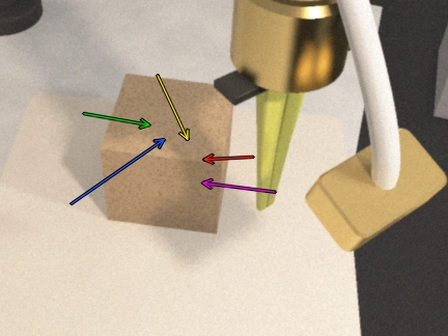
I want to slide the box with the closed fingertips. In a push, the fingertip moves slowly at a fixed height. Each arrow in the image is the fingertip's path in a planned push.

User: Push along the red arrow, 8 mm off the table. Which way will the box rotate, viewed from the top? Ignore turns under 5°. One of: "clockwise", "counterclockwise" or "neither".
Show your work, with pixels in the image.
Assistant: The push goes from (253, 156) to (204, 159).
In the image, it goes mostly left.
The center of mass is at (171, 153). Projected to the push's height, it's at (171, 181).
The push's line passes above the center of mass.
Pushing left, above the center of mass, turns it counterclockwise.
Answer: counterclockwise
